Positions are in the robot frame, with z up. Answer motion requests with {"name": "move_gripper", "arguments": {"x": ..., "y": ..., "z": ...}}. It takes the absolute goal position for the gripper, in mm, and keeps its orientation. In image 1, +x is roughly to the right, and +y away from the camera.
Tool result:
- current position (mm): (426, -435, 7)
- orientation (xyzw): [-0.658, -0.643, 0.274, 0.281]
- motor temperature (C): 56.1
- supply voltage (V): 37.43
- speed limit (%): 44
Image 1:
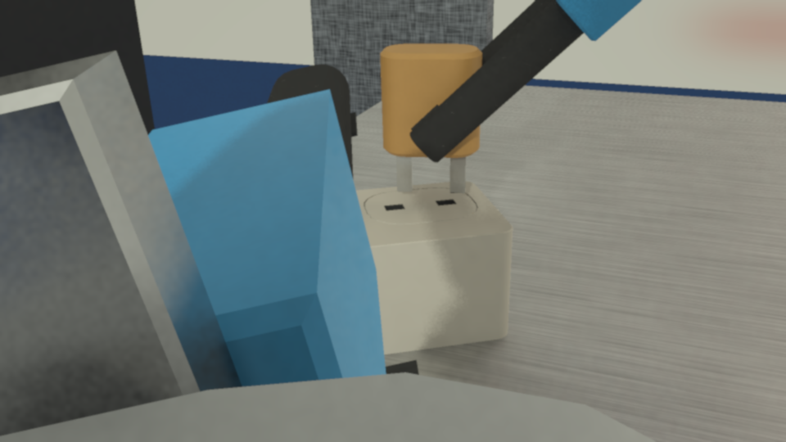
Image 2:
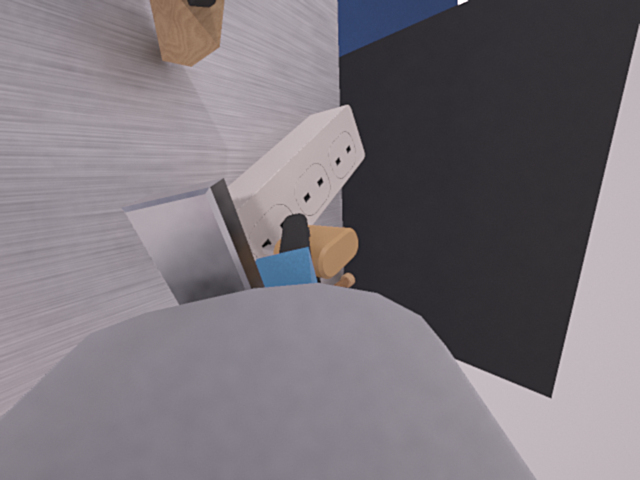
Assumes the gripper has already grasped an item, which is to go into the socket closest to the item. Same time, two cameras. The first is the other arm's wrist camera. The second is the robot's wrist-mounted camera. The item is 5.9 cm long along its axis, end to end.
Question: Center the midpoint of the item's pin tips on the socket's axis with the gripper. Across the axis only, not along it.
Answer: {"name": "move_gripper", "arguments": {"x": 422, "y": -439, "z": 7}}
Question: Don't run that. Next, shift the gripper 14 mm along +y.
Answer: {"name": "move_gripper", "arguments": {"x": 426, "y": -421, "z": 7}}
